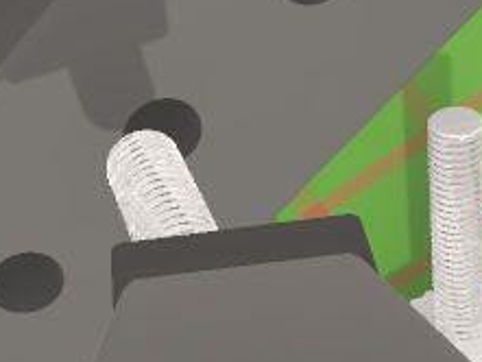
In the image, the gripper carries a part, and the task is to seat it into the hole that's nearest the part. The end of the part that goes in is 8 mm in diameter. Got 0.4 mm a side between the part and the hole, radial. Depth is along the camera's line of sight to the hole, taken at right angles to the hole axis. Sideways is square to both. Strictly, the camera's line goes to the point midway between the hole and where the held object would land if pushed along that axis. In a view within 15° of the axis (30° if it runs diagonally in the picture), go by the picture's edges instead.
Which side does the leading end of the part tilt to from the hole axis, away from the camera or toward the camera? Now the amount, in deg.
away, 4 deg
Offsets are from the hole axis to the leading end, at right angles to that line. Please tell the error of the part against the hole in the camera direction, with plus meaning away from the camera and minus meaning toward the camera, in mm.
-3 mm
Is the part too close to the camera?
Yes.
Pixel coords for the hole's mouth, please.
x=162, y=133
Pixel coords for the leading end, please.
x=142, y=162
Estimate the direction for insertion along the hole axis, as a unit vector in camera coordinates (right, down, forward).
[-0.17, -0.52, 0.84]
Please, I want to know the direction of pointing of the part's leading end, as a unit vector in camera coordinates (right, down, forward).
[-0.16, -0.47, 0.87]
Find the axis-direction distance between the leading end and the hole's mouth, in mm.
7 mm
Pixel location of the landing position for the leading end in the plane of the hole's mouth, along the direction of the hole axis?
x=128, y=127
